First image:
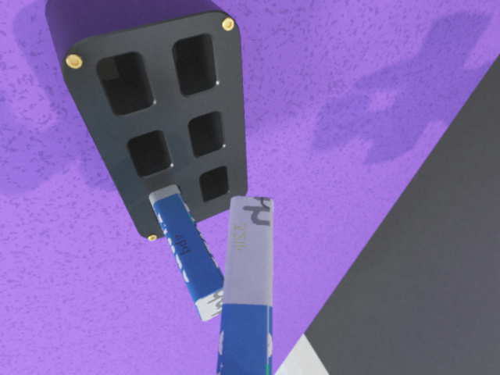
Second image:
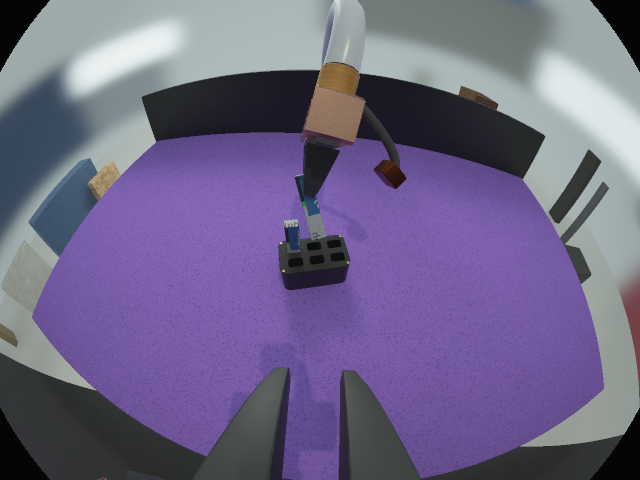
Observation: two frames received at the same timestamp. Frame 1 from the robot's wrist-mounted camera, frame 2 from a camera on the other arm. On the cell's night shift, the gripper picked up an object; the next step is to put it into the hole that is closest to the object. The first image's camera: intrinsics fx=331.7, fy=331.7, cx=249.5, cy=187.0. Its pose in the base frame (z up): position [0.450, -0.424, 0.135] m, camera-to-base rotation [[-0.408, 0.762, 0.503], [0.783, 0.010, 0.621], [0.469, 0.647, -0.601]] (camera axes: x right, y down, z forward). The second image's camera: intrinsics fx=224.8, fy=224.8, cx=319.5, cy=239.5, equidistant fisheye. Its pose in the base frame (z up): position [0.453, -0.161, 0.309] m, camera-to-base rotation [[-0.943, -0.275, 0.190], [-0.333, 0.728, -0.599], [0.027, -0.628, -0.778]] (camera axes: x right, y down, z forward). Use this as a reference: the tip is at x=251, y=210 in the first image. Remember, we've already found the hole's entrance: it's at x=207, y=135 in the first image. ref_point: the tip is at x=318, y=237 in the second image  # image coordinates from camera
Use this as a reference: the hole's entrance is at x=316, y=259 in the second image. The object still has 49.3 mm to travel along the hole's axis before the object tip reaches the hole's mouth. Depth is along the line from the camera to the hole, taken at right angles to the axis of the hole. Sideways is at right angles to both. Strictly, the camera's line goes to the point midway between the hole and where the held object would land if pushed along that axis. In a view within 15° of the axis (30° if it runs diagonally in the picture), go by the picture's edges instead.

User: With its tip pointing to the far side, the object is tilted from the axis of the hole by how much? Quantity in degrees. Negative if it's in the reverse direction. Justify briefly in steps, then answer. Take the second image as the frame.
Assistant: If it were straight, the object would be seen about 40° from end-on
It's seen about 69° from end-on
Its tail end leans 69 - 40 = 29° to the far side, so its tip points to the near side
Final answer: -29
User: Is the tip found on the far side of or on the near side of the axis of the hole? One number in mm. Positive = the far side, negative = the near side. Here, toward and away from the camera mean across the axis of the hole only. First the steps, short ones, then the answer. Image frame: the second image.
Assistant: The second image: tip at x=318, y=237, hole at x=316, y=259
The first image: tip at x=251, y=210, hole at x=207, y=135
Let g be the gap along the axis, d the offset away from the second image's camera, and s the offset to the right in the second image
s ≈ 1.5 mm
In the second image it looks 30.9 mm out along the axis: 0.56 g + 0.83 d = 30.9
In the first image it looks 30.3 mm out along the axis: 0.67 g - 0.39 d - 0.64 s = 30.3
Solving: g = 49.1 mm, d = 4.1 mm
Final answer: 4.1
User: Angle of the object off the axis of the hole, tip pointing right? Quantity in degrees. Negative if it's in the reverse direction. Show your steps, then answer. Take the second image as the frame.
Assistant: Tip at x=318, y=237
50 mm back along its center line: x=309, y=202
If it were straight, that would be at x=319, y=211
The difference has a component of 10.4 px left
At about 0.79 px/mm, that's 10.4 / 0.79 = 13.2 mm
Its tail end leans asin(13.2 / 50) = 15° that way, so its tip points right
Final answer: 15
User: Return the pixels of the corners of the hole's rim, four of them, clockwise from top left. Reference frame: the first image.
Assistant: x=187, y=121, x=220, y=110, x=225, y=148, x=195, y=159
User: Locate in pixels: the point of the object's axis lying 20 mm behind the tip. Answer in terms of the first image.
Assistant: x=249, y=265
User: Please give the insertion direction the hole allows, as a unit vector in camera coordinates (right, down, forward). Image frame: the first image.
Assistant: [-0.47, -0.65, 0.60]
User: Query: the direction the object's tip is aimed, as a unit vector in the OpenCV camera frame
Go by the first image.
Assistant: [0.04, -0.85, 0.53]
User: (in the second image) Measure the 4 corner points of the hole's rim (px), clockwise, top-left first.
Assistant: x=309, y=256, x=322, y=254, x=324, y=262, x=310, y=264
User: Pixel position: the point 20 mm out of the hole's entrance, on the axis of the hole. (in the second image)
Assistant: x=317, y=251
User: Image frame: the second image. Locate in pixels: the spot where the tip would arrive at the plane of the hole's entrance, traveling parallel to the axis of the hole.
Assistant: x=317, y=257
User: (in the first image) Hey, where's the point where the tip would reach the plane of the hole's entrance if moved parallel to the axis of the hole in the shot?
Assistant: x=199, y=134
